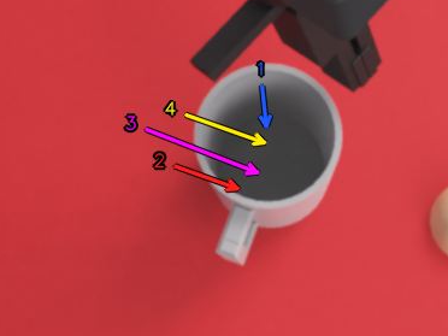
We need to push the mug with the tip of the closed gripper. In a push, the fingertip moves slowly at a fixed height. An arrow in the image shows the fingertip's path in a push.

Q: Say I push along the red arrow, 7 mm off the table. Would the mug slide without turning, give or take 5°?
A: No.
